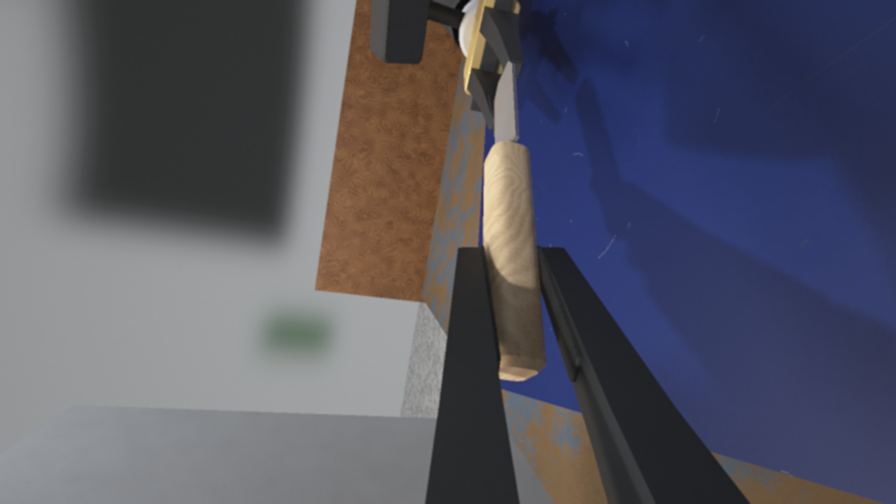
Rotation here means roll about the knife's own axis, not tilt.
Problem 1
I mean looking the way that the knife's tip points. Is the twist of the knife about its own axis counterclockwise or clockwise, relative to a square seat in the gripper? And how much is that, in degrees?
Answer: 16° clockwise
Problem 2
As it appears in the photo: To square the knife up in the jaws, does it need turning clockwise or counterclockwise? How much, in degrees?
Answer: 16° counterclockwise
